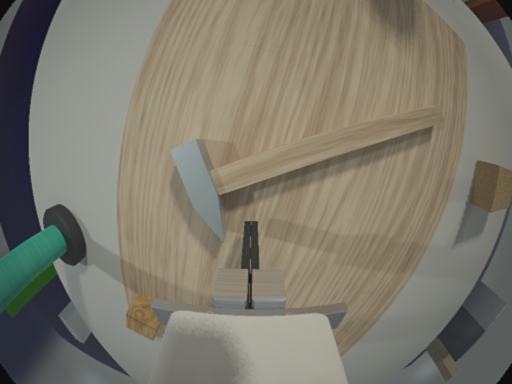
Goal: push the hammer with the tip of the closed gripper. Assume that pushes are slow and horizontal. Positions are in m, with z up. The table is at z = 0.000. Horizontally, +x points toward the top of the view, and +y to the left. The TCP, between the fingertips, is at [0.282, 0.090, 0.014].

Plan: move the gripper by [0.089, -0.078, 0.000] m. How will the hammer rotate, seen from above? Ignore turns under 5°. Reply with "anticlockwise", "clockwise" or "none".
anticlockwise

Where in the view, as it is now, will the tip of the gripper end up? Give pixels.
[348, 124]
